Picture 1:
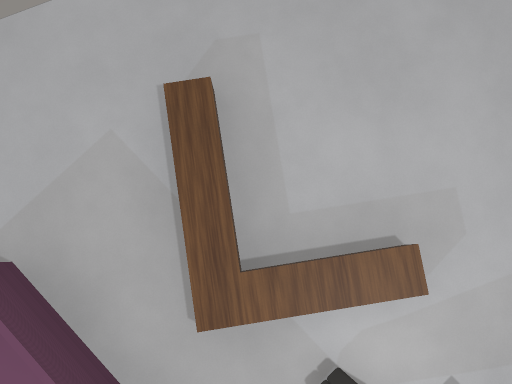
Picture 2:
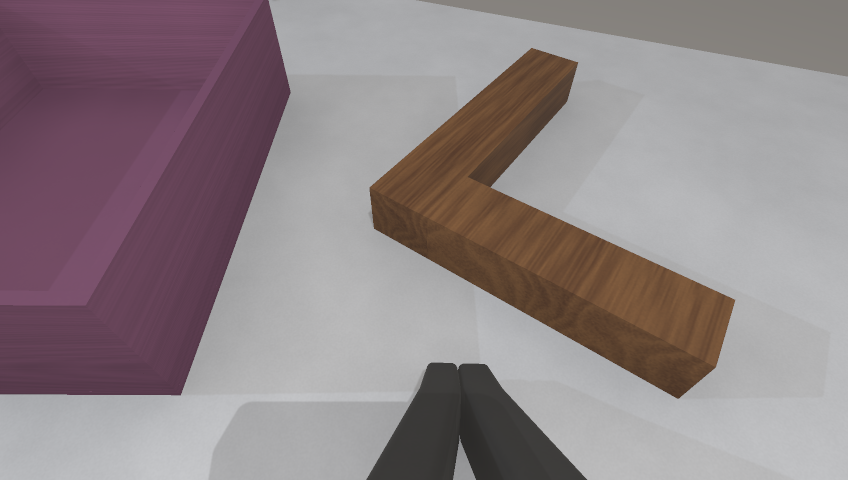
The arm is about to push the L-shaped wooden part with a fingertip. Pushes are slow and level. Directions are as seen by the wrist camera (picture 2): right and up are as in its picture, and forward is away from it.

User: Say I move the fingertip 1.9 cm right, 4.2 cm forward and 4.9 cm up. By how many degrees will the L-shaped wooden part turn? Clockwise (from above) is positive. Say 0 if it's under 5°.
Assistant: 0

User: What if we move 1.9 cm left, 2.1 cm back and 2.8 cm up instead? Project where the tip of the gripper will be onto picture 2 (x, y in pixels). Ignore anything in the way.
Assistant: (392, 313)
